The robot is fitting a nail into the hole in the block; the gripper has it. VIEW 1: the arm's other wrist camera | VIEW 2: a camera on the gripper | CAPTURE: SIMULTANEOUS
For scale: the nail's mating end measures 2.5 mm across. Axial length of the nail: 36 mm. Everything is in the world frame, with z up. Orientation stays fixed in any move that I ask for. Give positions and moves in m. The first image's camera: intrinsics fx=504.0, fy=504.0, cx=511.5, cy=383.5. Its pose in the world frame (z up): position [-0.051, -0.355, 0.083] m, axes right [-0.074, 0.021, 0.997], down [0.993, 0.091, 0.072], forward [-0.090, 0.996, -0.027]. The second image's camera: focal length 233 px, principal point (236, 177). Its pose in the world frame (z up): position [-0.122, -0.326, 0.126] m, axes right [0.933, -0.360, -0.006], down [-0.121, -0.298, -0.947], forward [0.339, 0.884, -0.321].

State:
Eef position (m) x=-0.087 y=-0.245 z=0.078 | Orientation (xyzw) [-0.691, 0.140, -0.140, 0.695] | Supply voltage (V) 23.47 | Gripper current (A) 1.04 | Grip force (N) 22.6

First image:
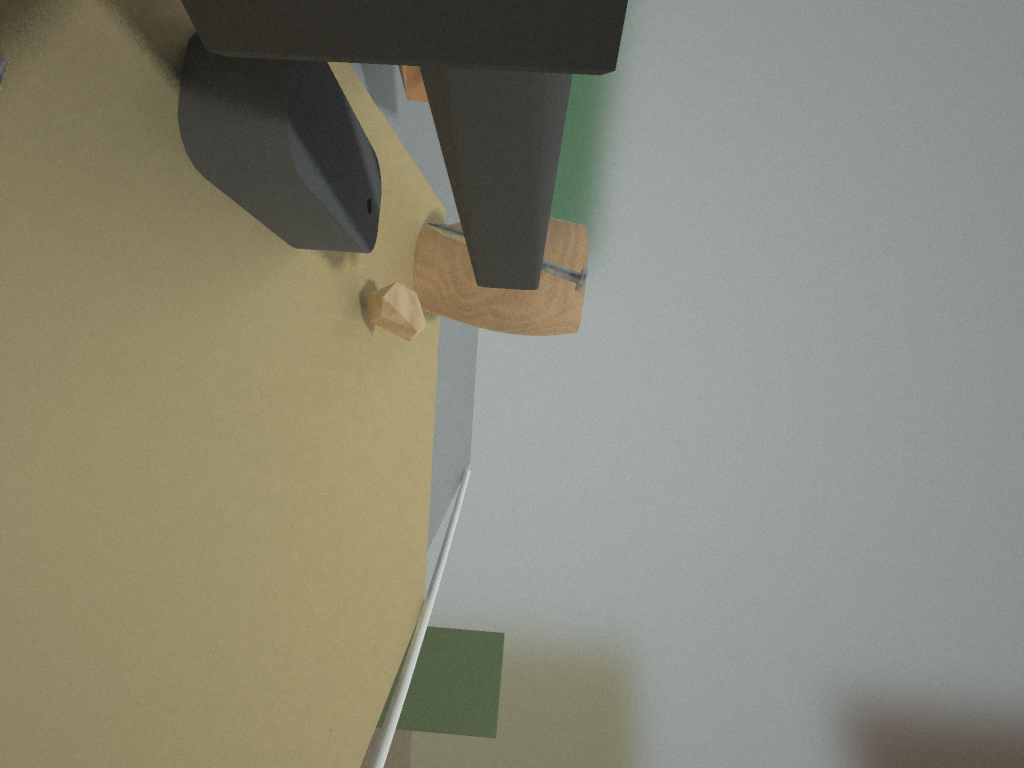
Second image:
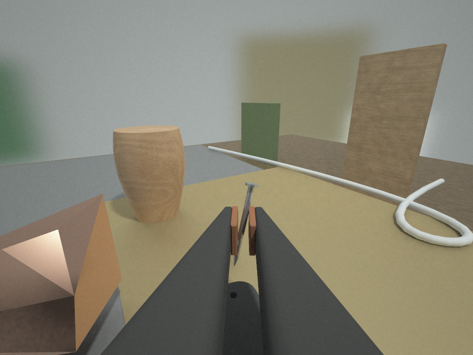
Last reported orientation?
[-0.691, 0.140, -0.140, 0.695]
